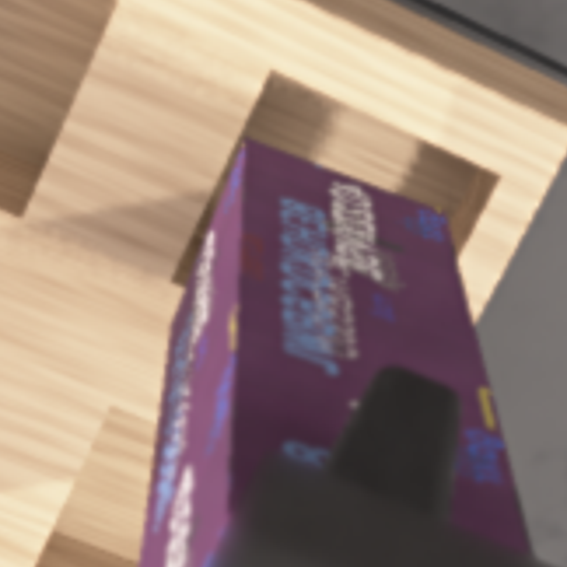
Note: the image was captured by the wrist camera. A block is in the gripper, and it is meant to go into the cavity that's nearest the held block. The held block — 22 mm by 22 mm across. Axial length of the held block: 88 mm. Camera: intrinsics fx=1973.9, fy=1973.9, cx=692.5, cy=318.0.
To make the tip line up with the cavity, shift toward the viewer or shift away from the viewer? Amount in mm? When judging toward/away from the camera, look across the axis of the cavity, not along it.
0.7 mm toward
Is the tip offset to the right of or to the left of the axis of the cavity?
Left
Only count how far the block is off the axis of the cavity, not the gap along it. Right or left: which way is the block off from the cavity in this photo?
It's off to the left.
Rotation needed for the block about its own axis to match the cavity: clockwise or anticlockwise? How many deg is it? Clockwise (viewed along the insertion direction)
3° clockwise
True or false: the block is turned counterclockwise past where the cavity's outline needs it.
True
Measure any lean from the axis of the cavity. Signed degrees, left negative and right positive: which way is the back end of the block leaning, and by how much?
+4°
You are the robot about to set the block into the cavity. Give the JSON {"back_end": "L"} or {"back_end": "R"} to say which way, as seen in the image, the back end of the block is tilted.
{"back_end": "R"}
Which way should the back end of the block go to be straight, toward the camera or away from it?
Away from the camera, by 3°.
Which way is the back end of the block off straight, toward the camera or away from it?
Toward the camera, by 3°.
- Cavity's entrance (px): (335, 228)
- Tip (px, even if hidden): (308, 265)
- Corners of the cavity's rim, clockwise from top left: (271, 68), (502, 175), (395, 377), (169, 281)
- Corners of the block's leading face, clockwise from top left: (251, 145), (433, 213), (362, 378), (182, 316)
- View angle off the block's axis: 19°
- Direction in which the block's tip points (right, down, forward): [-0.19, -0.36, 0.91]
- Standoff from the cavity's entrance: 9.7 mm
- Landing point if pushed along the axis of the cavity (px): (313, 231)
